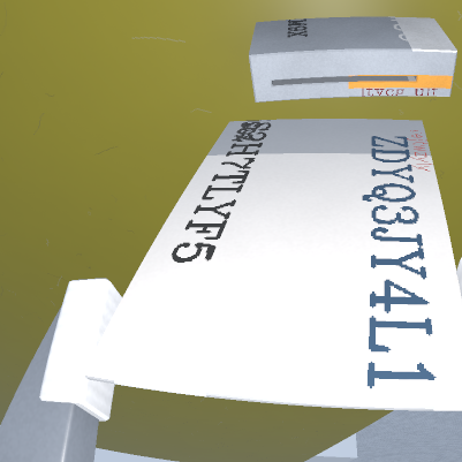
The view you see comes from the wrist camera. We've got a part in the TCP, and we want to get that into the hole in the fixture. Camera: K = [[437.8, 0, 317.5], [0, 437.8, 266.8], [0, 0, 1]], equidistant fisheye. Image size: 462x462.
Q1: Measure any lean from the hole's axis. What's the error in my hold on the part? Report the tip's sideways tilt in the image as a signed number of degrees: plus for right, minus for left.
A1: 6°
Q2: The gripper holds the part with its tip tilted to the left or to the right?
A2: The tip is tilted to the right.
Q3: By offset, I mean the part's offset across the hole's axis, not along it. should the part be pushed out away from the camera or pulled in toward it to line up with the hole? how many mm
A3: pushed out away from the camera, 13.7 mm
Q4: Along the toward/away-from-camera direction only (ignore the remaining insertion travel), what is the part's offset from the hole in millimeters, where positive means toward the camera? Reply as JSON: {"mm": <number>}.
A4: {"mm": 13.7}
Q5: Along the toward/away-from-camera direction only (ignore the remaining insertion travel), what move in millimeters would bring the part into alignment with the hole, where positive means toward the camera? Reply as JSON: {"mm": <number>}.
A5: {"mm": -13.7}
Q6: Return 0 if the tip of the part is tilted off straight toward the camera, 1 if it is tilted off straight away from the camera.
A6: 1
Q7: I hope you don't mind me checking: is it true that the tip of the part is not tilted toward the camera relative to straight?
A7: Yes
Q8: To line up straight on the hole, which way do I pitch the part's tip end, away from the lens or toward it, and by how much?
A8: Toward the lens, 11°
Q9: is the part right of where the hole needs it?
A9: no
